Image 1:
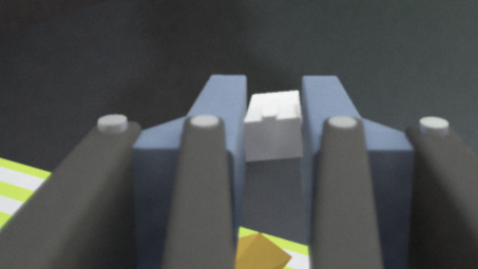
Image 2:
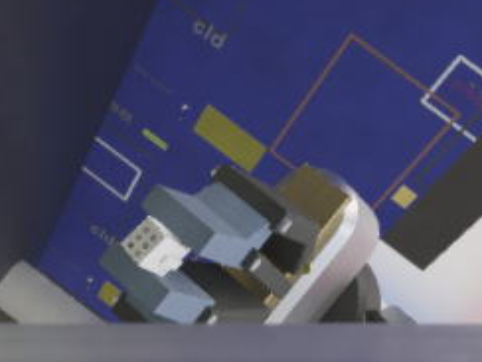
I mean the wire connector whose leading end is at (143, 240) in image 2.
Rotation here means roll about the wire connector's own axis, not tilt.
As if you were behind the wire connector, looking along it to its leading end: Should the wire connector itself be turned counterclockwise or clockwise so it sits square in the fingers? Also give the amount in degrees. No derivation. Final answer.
Clockwise, 7°

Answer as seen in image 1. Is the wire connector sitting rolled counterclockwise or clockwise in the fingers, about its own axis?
Counterclockwise

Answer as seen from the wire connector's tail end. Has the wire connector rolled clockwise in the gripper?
No

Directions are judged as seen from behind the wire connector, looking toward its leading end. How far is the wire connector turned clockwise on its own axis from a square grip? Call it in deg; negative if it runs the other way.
-7
